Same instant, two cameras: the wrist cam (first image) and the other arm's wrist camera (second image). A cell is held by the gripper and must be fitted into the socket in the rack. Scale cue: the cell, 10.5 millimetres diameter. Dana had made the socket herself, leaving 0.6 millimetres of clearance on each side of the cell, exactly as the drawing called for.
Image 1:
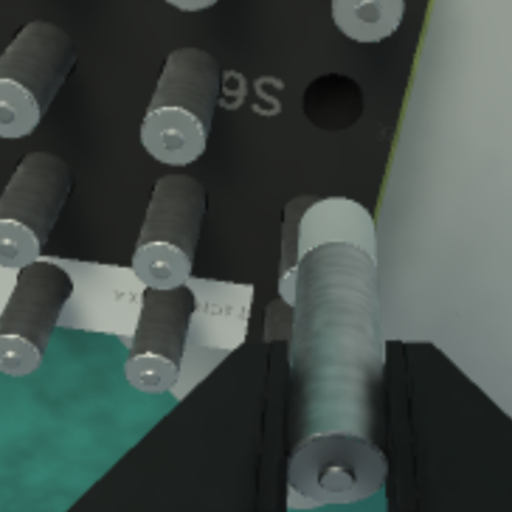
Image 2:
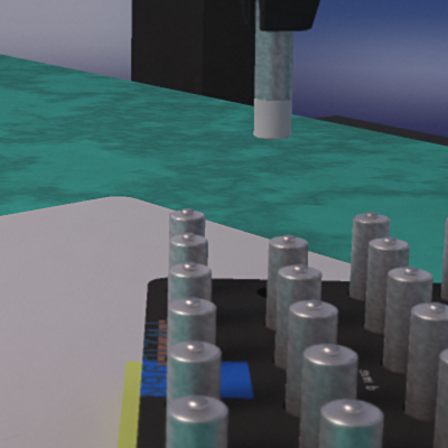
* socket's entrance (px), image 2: (276, 292)
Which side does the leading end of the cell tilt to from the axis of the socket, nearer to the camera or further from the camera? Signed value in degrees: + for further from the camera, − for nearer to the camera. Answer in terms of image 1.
+1
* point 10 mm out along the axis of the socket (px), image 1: (333, 127)
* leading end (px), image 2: (272, 136)
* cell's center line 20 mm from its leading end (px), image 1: (336, 317)
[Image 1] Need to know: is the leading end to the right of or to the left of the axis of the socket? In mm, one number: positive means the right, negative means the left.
0
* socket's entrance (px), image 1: (333, 102)
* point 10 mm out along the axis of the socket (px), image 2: (277, 260)
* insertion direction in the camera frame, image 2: [-0.01, 0.98, 0.19]
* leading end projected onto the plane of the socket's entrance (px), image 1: (334, 88)
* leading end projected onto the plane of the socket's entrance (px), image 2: (267, 293)
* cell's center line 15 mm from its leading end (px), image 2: (273, 84)
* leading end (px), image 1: (336, 228)
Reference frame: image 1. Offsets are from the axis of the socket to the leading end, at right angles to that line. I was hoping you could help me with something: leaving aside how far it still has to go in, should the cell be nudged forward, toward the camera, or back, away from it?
back
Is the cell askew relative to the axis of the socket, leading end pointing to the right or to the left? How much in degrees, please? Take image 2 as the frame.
right, 1°
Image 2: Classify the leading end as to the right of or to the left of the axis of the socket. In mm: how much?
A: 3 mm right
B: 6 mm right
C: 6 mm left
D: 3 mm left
D
